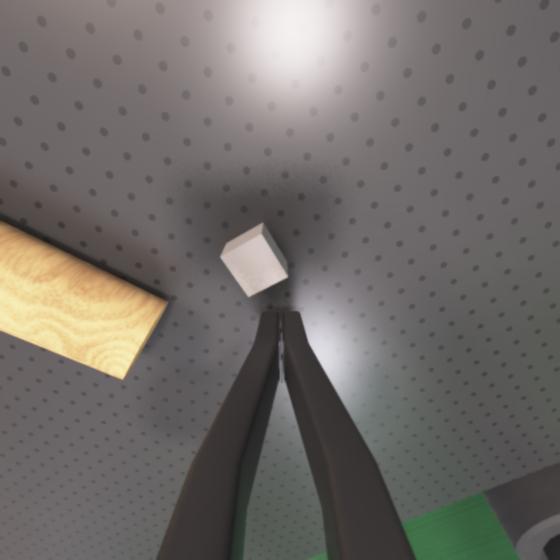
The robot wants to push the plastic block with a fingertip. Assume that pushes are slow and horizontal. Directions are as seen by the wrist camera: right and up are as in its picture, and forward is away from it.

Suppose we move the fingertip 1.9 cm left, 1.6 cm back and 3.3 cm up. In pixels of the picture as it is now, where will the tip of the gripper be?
(238, 262)

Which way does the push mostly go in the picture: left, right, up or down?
up

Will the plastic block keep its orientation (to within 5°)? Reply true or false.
false
